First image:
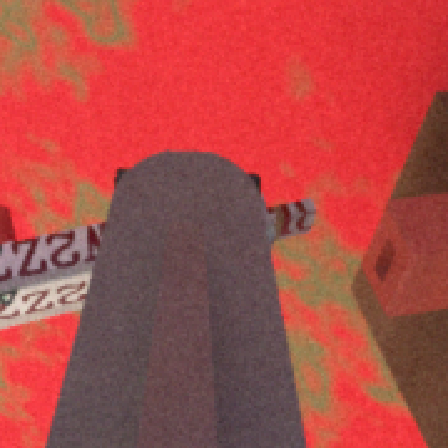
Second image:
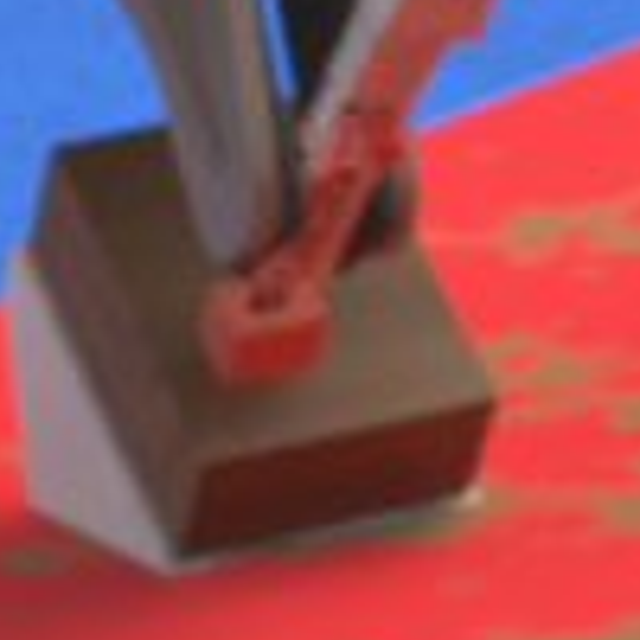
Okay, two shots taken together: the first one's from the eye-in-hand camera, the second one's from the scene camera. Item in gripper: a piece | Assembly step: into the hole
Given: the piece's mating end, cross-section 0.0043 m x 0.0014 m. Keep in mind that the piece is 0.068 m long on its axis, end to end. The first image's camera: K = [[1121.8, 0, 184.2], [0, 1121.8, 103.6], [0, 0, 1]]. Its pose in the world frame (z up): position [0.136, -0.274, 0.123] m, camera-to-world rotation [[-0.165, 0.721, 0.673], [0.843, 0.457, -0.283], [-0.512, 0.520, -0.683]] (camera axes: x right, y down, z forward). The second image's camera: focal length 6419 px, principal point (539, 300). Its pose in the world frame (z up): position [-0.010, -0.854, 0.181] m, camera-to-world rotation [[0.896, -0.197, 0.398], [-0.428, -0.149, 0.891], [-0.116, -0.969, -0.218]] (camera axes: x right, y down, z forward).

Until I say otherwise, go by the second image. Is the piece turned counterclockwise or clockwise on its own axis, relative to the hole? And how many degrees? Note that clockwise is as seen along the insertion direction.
Hard to tell from this view: somewhere between 24.0 deg clockwise and 4.0 deg counterclockwise. I'd look again from closer, or from another side.
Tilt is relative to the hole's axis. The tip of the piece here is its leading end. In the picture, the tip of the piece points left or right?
left
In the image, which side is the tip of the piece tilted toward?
Left
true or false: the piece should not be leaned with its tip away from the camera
false
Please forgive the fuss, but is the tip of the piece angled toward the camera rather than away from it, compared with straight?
Yes
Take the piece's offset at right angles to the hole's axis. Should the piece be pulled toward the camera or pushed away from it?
pushed
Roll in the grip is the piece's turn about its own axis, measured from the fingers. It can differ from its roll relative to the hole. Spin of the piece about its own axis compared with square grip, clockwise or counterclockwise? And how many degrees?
Hard to tell from this view: probably between 14.0 deg clockwise and 14.0 deg counterclockwise. I'd look again from closer, or from another side.
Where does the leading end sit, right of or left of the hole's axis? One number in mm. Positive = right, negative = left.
-0.5
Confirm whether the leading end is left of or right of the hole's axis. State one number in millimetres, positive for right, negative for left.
-0.5
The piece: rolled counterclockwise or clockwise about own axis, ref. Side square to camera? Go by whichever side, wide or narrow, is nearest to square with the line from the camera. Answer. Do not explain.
Counterclockwise
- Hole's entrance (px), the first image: (385, 259)
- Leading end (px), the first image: (311, 215)
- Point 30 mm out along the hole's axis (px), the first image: (85, 303)
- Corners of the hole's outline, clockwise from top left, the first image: (388, 236), (396, 251), (382, 283), (374, 267)
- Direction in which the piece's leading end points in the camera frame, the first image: [0.96, -0.20, 0.19]
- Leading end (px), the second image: (267, 293)
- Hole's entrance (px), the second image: (270, 302)
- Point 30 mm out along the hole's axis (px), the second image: (322, 104)
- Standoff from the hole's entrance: 7.2 mm
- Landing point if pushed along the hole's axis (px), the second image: (254, 340)
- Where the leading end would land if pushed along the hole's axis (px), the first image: (377, 206)
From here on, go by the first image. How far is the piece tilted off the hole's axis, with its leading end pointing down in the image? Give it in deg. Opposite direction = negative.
-5.2
